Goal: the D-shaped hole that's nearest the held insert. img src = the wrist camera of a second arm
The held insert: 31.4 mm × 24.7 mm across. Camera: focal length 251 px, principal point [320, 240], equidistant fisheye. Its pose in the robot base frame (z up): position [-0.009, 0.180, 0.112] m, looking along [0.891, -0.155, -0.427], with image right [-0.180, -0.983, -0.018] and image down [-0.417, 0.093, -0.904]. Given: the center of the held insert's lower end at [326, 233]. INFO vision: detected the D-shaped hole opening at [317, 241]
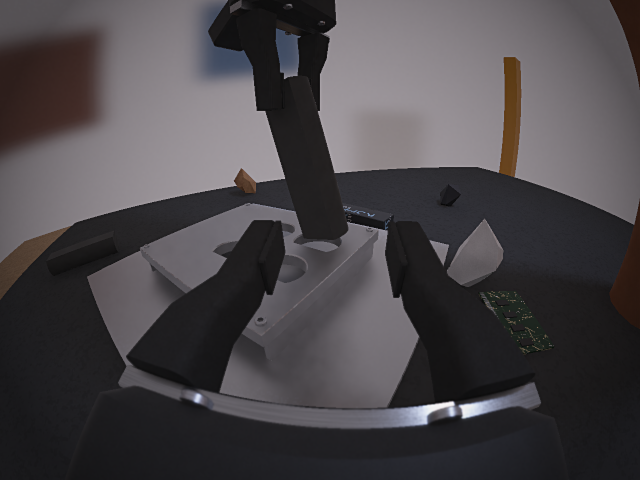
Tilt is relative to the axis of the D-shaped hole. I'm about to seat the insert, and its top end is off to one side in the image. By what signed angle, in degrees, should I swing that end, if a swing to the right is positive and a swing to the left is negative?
14°
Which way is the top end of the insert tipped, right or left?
It's tipped left.
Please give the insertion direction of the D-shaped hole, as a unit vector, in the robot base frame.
[0.00, 0.00, -1.00]
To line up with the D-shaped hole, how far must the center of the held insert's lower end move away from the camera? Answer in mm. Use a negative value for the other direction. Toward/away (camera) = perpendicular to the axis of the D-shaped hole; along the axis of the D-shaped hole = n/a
-0.5
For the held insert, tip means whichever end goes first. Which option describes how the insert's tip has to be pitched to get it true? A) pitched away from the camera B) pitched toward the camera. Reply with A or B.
A
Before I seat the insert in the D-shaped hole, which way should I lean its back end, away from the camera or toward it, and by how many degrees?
Toward the camera, by 3 degrees.
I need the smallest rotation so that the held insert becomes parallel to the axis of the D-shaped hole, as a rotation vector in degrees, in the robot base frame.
[13, -6, 0]
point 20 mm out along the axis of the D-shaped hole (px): [316, 213]
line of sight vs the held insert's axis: 70°
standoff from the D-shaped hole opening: 5.5 mm
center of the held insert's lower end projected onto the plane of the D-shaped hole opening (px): [326, 240]
